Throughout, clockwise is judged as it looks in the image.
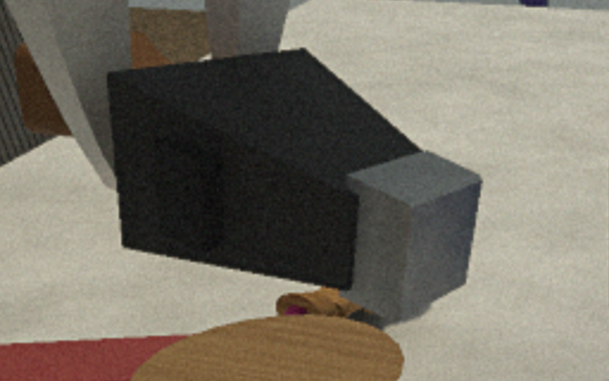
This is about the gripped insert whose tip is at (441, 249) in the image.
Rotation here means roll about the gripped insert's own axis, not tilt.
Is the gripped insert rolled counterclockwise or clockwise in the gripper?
Clockwise

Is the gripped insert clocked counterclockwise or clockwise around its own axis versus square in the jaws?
Clockwise
